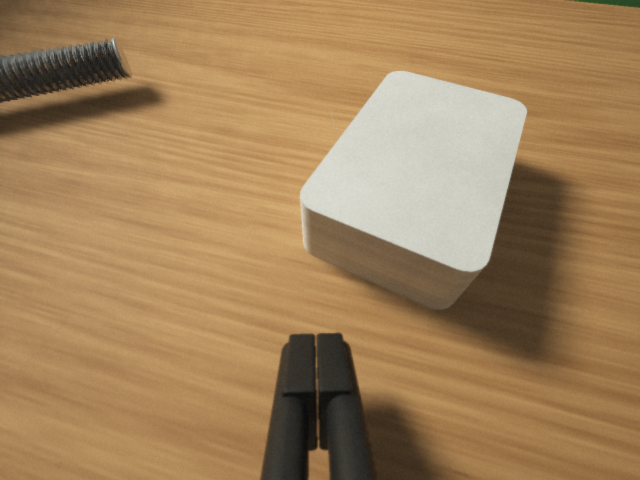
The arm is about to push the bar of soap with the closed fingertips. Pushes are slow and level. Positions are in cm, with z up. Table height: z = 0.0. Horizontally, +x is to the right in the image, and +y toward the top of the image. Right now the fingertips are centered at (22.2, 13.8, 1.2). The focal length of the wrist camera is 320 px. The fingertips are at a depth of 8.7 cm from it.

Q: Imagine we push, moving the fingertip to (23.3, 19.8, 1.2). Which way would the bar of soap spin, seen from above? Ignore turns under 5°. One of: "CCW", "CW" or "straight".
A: CW

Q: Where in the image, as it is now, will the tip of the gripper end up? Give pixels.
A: (344, 194)
